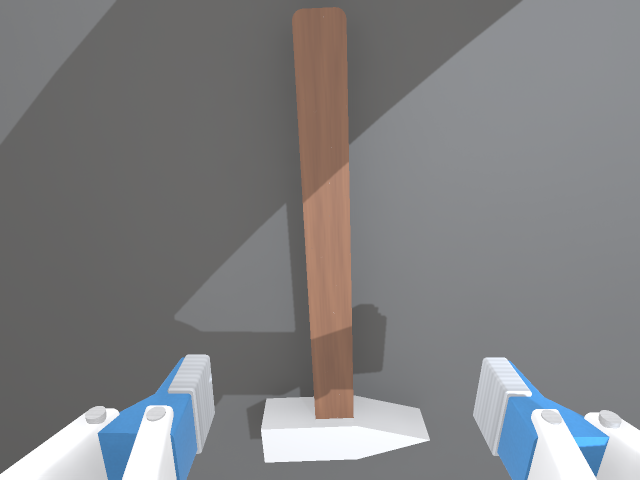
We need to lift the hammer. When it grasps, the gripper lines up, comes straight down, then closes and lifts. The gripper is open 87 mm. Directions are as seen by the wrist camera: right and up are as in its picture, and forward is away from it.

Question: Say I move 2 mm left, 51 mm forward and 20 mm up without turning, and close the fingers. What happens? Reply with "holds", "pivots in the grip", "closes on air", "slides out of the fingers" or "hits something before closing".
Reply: holds

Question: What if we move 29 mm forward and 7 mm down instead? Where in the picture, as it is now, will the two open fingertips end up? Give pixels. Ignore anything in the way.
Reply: (232, 375) and (447, 377)

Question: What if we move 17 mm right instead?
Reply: (264, 384) and (529, 387)

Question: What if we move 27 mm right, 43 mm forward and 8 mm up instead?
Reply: (301, 330) and (498, 332)

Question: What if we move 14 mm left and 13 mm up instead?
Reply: (169, 344) and (434, 347)
